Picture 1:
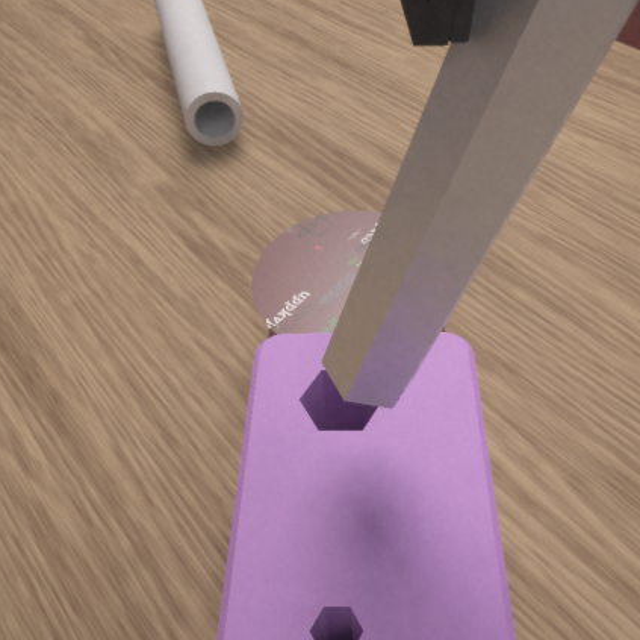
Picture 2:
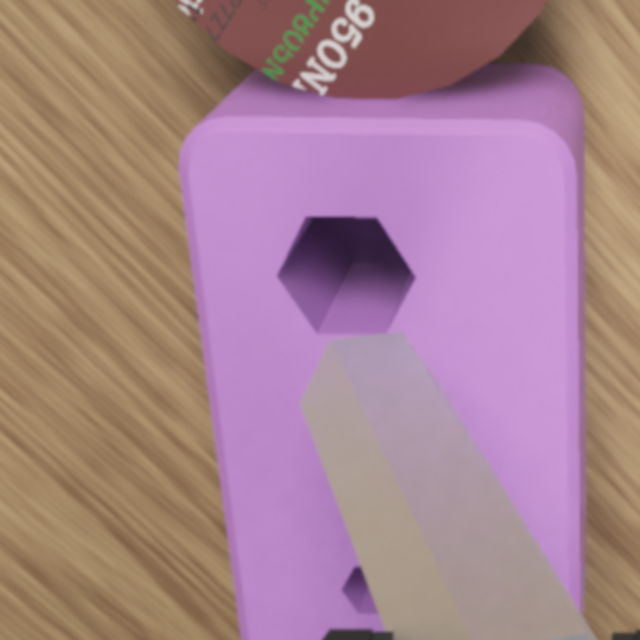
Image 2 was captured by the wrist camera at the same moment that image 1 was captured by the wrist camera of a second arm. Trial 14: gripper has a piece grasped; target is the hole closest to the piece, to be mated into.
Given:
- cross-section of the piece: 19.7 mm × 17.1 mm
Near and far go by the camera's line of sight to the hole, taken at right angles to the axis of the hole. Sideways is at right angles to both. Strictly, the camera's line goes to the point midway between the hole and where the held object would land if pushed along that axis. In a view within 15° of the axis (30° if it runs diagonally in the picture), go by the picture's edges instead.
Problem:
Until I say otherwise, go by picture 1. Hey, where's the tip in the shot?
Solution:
[367, 370]

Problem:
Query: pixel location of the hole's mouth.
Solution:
[341, 399]

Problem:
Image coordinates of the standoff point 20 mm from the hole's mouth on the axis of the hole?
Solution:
[338, 347]

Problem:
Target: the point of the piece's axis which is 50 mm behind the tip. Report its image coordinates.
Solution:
[469, 168]

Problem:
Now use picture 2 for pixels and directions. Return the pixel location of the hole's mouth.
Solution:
[346, 276]

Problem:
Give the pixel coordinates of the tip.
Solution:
[371, 395]

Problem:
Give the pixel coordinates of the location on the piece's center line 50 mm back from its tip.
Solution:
[446, 546]

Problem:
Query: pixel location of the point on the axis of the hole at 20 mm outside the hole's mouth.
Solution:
[323, 322]

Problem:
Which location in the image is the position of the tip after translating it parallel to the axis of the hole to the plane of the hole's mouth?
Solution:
[394, 336]

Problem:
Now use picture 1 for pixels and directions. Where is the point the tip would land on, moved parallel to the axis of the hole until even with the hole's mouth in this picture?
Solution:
[368, 431]

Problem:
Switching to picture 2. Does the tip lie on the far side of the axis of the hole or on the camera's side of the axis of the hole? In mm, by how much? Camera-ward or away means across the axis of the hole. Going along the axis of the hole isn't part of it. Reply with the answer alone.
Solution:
far side, 5 mm

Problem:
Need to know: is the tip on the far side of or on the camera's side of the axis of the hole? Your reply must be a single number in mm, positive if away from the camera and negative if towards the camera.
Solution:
5

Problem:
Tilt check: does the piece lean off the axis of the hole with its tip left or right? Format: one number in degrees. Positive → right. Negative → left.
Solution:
-15

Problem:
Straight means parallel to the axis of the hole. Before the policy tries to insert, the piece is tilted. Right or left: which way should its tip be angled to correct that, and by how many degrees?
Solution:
Right, 15 degrees

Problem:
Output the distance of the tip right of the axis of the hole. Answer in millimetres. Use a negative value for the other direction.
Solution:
10

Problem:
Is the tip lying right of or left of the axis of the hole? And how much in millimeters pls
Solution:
right, 10 mm

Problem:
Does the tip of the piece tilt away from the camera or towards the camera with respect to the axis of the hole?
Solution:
away

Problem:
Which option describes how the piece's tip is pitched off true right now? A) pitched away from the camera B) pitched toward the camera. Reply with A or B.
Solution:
A
